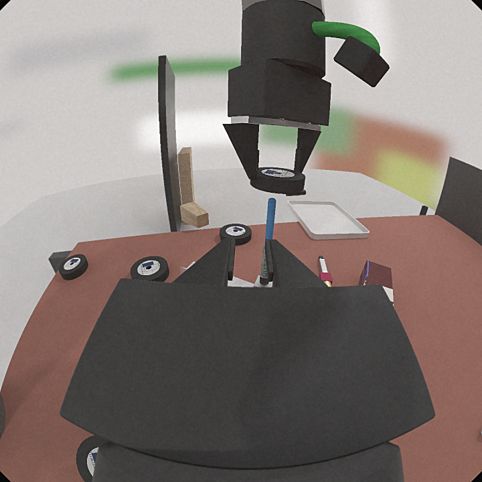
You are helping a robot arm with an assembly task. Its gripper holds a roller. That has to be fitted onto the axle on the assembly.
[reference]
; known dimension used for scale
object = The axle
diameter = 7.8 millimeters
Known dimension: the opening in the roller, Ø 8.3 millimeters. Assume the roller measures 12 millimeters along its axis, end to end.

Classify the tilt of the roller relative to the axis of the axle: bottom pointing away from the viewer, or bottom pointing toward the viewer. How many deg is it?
away, 1°
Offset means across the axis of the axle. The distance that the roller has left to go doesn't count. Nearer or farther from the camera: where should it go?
nearer
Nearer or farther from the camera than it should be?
farther
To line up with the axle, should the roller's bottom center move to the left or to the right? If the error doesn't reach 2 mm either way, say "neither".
left
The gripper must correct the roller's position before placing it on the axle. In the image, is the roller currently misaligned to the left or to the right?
To the right
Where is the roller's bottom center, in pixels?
(277, 185)
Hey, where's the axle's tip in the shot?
(272, 198)
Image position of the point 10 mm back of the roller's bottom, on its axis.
(277, 175)
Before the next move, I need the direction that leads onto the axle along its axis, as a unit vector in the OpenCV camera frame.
[-0.01, 0.85, 0.52]
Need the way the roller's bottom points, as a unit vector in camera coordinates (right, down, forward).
[-0.02, 0.85, 0.53]
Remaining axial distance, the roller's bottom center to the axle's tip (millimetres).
10.9 mm
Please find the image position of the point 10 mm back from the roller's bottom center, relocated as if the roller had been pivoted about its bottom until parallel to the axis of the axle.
(277, 175)
